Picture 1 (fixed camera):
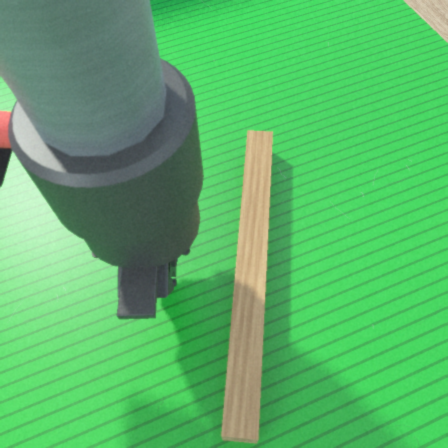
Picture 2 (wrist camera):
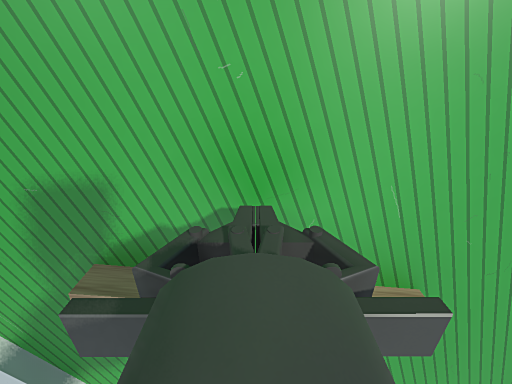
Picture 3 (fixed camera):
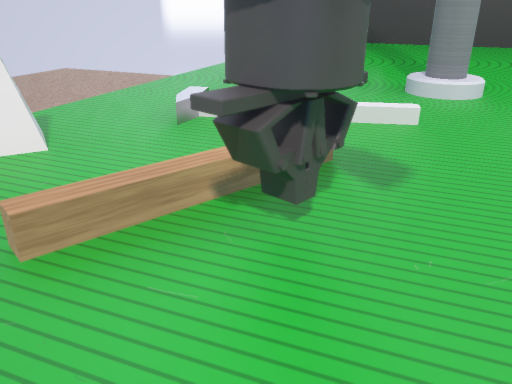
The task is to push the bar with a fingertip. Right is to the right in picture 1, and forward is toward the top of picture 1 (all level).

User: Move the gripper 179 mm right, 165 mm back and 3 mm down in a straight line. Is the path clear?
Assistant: No.
